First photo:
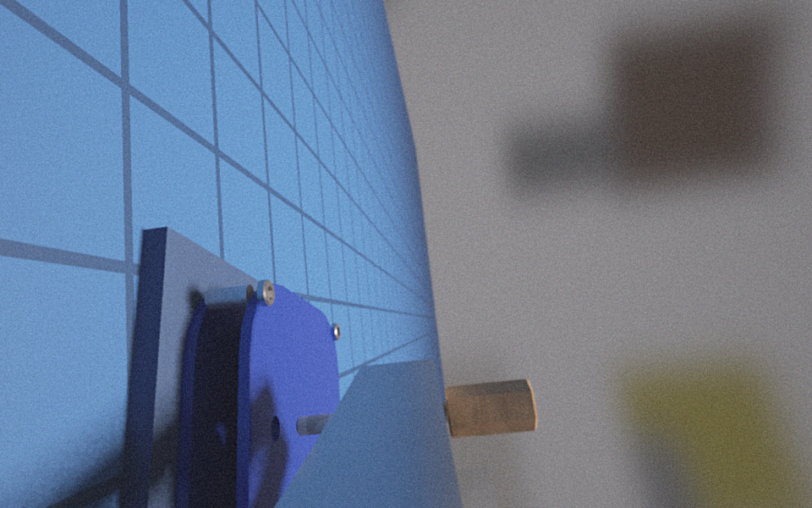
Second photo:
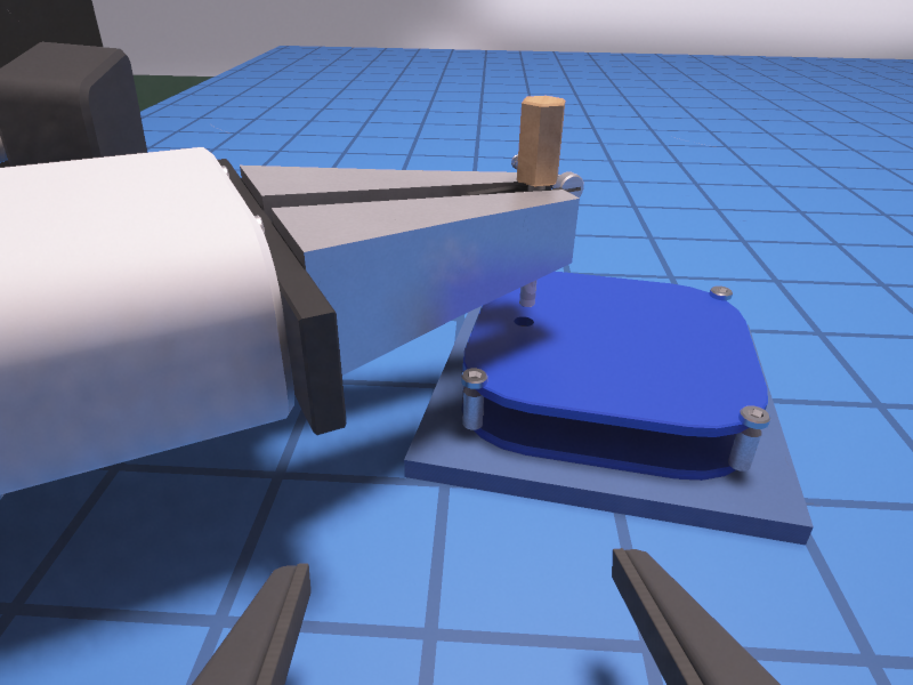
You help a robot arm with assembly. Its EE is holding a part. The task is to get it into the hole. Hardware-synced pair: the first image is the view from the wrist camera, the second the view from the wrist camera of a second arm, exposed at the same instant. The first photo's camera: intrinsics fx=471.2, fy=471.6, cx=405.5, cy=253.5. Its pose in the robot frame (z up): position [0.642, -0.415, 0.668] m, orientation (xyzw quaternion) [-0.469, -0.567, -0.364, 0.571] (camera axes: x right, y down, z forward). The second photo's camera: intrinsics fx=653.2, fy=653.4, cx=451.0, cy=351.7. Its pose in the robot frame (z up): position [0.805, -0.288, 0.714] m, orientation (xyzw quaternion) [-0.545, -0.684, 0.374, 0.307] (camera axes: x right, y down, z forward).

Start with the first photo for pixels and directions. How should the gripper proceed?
It's lined up and straight, so push it straight in.
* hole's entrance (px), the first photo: (275, 428)
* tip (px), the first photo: (298, 426)
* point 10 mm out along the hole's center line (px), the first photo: (317, 424)
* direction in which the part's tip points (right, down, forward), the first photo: [-0.99, 0.12, 0.09]
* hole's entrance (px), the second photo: (523, 321)
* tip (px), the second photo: (527, 305)
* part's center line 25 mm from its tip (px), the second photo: (534, 219)
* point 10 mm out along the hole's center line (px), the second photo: (526, 289)
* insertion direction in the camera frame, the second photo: [-0.01, 0.85, 0.53]
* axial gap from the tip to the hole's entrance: 5 mm
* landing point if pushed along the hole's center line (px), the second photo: (525, 321)
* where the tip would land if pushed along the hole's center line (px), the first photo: (276, 428)
